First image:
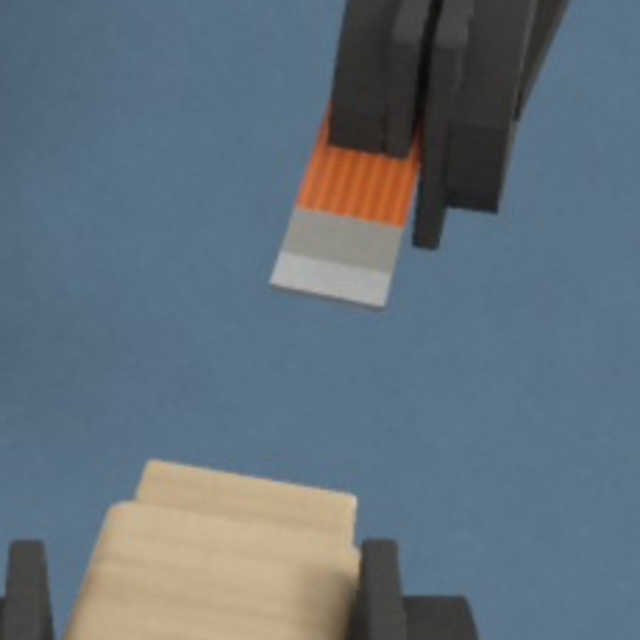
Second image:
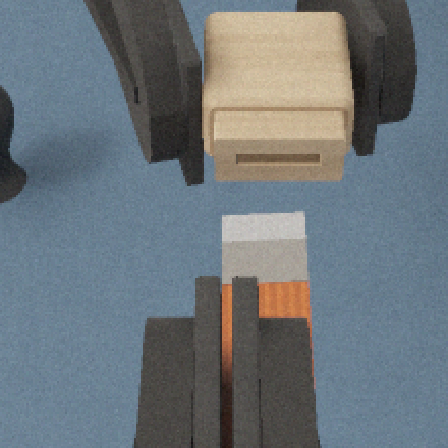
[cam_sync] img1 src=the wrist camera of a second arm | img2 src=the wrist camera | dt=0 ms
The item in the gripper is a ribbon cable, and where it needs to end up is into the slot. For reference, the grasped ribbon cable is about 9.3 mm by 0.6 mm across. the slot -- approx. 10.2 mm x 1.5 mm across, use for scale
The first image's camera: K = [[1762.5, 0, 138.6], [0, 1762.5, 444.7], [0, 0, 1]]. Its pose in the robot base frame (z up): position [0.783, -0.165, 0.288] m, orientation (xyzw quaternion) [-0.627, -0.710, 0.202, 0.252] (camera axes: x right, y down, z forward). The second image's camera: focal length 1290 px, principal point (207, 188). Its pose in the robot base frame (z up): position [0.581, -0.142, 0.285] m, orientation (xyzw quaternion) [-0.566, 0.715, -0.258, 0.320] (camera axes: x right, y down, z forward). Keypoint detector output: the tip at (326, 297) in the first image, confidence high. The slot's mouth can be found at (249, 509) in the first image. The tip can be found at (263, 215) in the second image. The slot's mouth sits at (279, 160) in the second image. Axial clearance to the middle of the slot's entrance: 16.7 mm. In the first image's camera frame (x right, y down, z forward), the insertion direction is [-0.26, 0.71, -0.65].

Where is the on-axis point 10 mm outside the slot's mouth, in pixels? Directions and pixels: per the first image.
(276, 419)

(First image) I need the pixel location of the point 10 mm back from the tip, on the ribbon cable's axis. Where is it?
(348, 219)

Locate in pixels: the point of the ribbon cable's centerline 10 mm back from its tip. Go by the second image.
(265, 284)

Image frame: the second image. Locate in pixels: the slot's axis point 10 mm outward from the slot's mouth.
(281, 219)

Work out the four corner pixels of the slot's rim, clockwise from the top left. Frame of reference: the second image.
(238, 156), (320, 156), (319, 164), (238, 164)

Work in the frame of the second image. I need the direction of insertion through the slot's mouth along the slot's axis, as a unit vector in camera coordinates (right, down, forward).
[0.01, -0.72, 0.69]

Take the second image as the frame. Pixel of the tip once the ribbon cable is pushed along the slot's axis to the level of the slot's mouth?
(260, 114)

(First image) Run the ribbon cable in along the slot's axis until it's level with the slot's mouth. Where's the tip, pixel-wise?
(283, 445)

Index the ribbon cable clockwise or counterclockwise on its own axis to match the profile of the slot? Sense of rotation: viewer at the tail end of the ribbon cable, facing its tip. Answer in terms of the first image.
Clockwise

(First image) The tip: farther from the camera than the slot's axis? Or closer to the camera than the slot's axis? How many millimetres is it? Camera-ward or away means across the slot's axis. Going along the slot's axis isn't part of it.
8.1 mm closer

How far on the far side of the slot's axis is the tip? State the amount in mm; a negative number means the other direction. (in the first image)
-8.1

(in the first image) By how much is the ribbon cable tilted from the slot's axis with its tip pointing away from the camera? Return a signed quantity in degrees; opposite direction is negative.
0

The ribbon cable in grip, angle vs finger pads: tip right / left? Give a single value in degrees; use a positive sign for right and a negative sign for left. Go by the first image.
0

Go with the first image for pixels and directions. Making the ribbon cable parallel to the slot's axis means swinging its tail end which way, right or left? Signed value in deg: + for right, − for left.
0

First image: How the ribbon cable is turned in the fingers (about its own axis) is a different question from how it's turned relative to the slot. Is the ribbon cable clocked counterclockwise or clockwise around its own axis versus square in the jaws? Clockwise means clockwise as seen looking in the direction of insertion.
Counterclockwise
